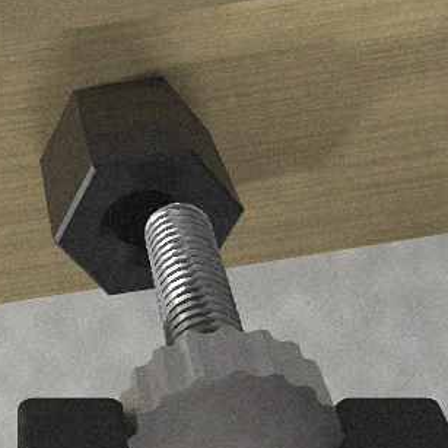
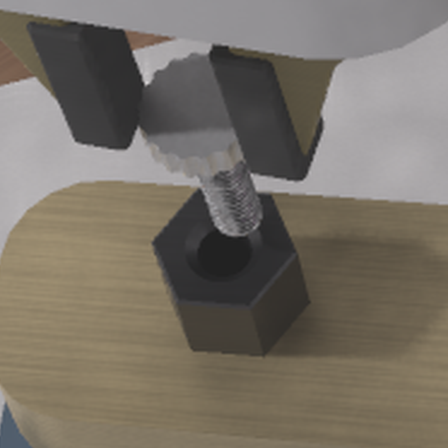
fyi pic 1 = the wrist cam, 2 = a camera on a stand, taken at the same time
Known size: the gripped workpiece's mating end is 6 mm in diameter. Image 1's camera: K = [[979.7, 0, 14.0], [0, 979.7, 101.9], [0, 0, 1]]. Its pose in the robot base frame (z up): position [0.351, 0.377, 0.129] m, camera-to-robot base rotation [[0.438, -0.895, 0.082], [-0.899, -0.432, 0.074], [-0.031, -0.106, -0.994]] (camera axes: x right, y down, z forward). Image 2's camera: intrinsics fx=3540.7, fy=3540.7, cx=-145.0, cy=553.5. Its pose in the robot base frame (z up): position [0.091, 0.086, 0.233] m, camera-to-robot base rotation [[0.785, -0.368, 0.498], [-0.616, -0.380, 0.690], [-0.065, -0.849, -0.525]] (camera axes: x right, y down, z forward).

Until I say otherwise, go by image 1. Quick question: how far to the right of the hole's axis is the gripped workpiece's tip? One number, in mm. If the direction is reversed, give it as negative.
2.4
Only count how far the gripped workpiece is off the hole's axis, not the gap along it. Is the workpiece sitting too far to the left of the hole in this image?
No
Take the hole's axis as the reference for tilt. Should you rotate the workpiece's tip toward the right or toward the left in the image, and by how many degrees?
Toward the left, 3°
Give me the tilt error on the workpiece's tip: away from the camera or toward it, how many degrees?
Away from the camera, 4°
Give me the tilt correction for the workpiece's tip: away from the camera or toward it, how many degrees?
Toward the camera, 4°
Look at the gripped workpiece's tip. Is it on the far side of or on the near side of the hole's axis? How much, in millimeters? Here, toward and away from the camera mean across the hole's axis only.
2.0 mm to the near side
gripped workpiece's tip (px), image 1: (177, 228)
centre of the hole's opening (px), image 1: (149, 227)
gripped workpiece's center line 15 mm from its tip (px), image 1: (206, 345)
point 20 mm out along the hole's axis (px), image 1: (199, 390)
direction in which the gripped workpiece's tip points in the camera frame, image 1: [0.00, -0.47, 0.88]
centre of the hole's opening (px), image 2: (223, 247)
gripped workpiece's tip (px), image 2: (238, 216)
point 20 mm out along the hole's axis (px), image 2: (200, 170)
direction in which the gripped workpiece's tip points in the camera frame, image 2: [0.27, 0.42, 0.87]
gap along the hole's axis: 3.7 mm
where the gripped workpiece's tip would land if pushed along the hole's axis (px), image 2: (242, 230)
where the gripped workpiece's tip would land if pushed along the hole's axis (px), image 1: (168, 204)
